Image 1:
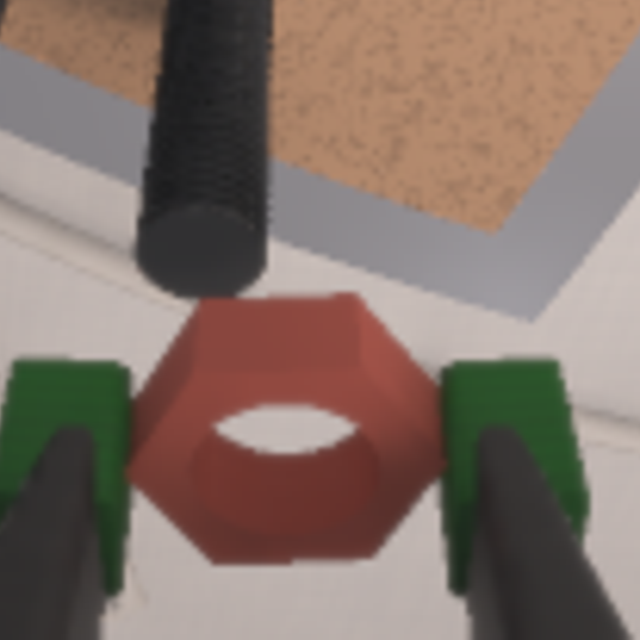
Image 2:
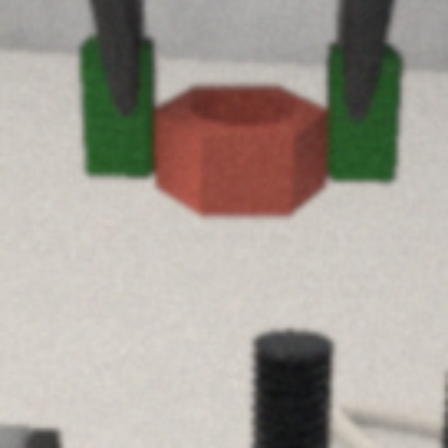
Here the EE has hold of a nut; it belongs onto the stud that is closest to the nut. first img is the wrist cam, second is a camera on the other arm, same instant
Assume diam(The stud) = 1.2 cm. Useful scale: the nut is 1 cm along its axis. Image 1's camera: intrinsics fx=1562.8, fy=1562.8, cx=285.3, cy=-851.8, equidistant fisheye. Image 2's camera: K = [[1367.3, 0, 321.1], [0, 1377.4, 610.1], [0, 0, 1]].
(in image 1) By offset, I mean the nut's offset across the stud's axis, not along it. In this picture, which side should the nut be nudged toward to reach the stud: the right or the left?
It should be nudged toward the left.

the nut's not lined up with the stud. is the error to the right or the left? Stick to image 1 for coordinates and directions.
to the right

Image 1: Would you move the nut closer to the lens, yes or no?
No

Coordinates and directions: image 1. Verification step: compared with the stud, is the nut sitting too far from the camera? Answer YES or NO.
NO

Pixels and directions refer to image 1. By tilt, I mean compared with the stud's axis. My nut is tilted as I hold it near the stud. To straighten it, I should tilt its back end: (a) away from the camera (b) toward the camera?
a

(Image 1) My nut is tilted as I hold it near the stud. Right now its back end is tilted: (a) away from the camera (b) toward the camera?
b
